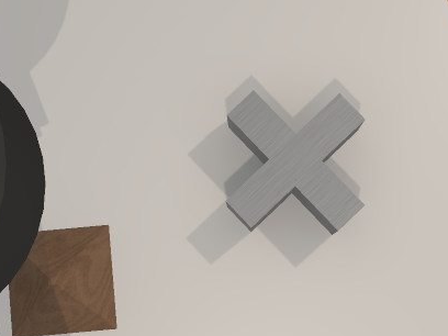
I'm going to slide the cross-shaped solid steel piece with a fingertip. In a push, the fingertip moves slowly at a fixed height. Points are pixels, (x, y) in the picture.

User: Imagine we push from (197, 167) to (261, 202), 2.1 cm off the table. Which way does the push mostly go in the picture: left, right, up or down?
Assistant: right

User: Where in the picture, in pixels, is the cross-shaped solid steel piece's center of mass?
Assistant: (294, 164)

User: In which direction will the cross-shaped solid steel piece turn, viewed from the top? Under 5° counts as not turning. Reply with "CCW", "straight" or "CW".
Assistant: CCW
